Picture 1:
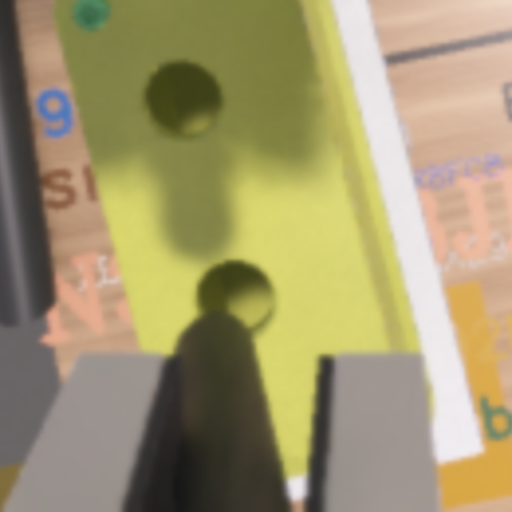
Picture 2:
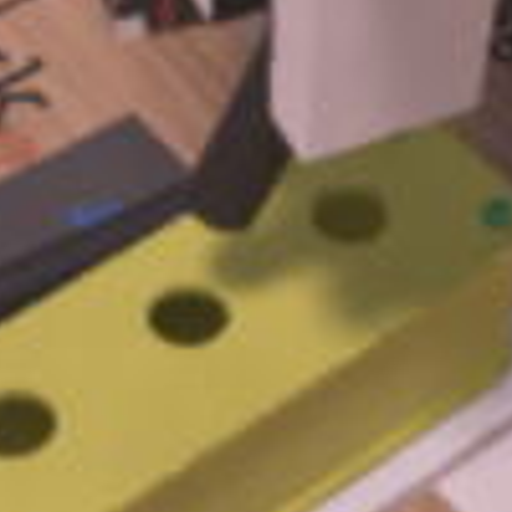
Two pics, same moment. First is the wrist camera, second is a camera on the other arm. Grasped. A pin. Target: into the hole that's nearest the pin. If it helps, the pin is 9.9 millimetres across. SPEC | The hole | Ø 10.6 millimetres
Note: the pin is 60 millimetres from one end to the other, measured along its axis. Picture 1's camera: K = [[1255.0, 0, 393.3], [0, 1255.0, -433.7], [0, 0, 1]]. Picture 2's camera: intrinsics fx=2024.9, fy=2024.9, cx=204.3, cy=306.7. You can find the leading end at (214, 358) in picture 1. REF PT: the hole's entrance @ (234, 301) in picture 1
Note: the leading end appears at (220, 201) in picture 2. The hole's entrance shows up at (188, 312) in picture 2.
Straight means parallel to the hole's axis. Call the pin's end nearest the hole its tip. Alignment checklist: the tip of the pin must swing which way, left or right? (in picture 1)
right
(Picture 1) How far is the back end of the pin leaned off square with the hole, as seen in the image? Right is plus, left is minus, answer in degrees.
6°
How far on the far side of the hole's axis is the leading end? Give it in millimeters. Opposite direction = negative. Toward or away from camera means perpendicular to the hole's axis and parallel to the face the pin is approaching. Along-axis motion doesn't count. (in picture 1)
-5
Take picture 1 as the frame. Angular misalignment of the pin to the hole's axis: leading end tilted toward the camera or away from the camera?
Away
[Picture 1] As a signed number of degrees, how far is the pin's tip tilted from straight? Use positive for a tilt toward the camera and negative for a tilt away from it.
-20°
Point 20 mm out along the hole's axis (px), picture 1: (212, 404)
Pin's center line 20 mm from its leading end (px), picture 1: (221, 416)
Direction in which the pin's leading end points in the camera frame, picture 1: [-0.17, 0.29, 0.94]
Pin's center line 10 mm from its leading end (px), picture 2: (249, 150)
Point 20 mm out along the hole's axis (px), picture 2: (184, 208)
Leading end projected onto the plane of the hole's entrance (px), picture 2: (223, 300)
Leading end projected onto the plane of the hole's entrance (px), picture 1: (234, 265)
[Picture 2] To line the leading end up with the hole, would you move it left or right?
Left
